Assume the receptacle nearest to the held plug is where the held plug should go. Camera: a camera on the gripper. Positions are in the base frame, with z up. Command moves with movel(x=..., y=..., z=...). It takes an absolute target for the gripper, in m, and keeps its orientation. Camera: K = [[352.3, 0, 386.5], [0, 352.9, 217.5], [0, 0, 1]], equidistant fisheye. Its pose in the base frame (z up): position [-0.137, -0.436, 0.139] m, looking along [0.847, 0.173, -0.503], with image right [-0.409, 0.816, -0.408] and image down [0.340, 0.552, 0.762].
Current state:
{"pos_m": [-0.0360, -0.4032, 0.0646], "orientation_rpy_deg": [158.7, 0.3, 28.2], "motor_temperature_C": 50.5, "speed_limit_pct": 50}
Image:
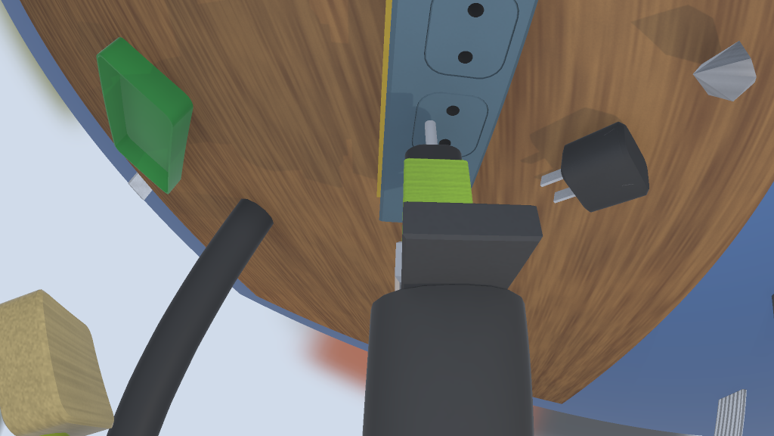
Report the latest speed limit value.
50%
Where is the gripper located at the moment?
[-0.0360, -0.4032, 0.0646]
